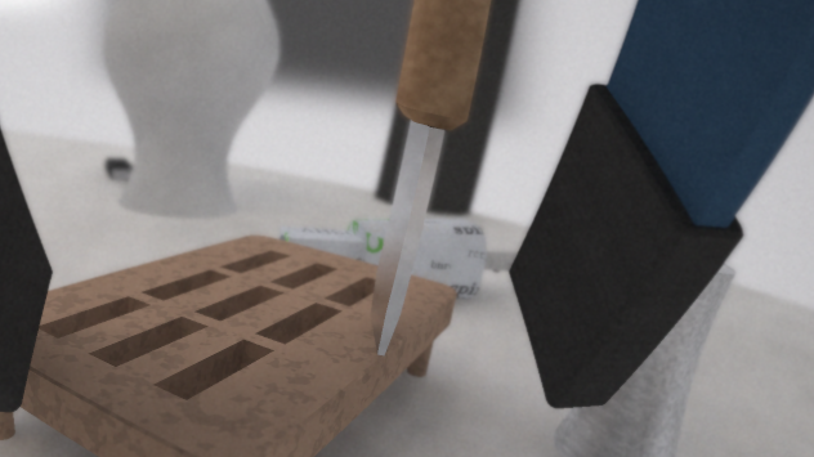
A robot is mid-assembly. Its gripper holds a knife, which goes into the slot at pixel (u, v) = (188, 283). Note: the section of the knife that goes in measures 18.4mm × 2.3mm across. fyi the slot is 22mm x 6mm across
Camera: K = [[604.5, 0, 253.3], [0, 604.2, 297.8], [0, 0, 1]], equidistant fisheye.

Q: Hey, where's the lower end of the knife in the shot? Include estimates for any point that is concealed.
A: (376, 333)
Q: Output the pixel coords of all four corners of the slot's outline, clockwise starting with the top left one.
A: (140, 292), (209, 269), (232, 276), (163, 300)
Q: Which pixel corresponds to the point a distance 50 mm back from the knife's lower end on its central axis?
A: (442, 45)
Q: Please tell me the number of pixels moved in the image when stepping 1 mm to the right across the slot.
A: 4.9
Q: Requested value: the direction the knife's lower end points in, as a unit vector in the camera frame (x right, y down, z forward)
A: [-0.15, 0.91, 0.39]
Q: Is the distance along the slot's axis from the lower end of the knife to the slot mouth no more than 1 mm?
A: yes
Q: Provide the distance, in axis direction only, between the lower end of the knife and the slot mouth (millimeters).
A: 1.0 mm
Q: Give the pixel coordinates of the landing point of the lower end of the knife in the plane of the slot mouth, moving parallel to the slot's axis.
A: (375, 338)
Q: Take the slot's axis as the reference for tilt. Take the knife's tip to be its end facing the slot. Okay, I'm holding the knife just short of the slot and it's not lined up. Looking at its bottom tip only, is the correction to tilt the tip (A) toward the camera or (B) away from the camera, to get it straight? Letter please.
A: A
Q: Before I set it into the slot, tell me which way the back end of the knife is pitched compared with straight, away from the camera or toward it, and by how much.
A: Toward the camera by 3°
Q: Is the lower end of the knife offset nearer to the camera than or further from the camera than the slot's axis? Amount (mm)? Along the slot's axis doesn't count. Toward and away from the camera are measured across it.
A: nearer, 16.9 mm
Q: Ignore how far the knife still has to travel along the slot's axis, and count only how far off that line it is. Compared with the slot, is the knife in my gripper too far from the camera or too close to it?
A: It's too close to the camera.
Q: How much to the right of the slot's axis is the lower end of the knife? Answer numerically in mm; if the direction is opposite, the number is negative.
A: 36.4
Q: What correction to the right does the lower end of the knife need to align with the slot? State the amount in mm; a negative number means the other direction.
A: -36.4
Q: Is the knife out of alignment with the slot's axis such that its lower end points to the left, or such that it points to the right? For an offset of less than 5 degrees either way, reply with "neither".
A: neither
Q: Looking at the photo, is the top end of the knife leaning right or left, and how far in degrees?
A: Right, 3°
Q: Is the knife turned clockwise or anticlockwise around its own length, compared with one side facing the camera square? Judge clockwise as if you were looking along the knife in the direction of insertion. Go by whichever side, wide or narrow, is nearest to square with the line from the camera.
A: anticlockwise
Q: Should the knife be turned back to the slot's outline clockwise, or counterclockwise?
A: clockwise
